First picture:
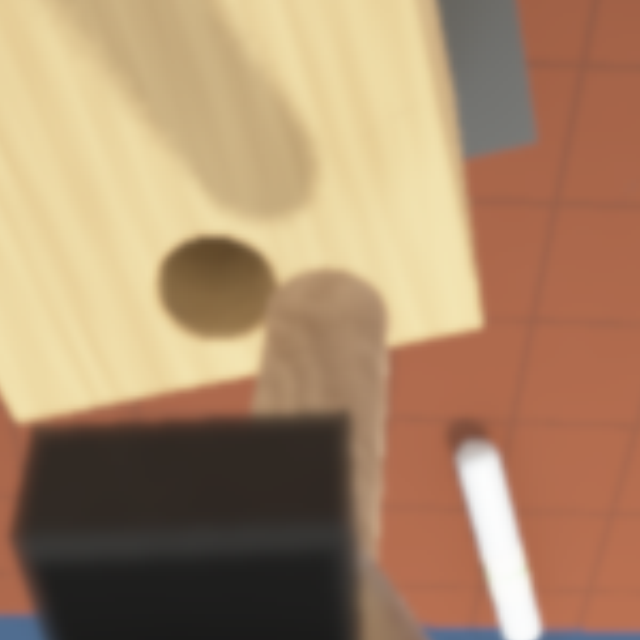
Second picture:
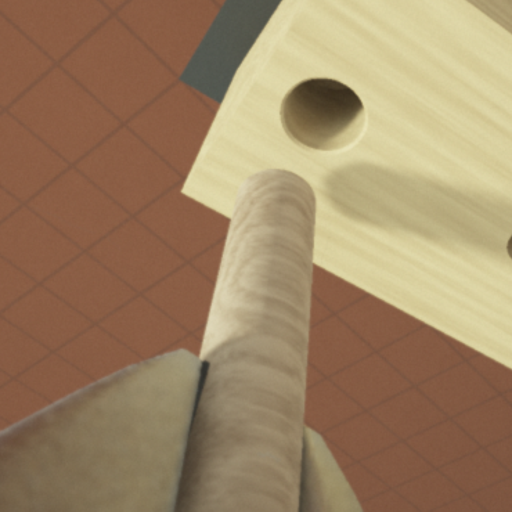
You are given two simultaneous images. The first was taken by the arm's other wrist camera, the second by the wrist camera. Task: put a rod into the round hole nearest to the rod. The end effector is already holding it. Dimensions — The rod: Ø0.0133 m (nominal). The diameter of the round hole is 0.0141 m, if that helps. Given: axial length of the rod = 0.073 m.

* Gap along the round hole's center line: 8.3 mm
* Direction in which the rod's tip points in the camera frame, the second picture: [-0.07, -0.55, 0.83]
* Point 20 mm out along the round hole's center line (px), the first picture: (206, 405)
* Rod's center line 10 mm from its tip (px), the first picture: (323, 367)
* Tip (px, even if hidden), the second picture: (277, 196)
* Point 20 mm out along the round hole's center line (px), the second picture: (311, 181)
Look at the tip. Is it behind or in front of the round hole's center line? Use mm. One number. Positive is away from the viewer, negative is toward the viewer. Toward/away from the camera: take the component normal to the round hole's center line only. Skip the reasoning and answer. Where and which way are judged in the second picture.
12.5
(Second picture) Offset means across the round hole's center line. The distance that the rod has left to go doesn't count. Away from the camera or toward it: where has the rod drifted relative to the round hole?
Away from it
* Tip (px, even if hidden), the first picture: (329, 310)
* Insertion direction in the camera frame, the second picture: [0.00, -0.57, 0.82]
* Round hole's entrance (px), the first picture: (215, 289)
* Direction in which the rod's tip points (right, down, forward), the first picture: [0.08, -0.73, 0.68]
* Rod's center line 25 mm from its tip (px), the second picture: (263, 294)
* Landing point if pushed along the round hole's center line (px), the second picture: (284, 170)
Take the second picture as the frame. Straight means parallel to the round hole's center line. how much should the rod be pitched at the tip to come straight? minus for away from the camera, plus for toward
+2°
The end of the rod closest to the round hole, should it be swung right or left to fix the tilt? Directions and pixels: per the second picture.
It should be swung right.
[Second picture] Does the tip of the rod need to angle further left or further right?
Further right
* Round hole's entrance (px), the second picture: (324, 117)
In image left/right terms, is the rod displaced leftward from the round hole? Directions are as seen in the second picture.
Yes
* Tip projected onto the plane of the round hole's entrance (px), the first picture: (328, 264)
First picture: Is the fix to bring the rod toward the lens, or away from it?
Away from the lens, 4.0 mm.
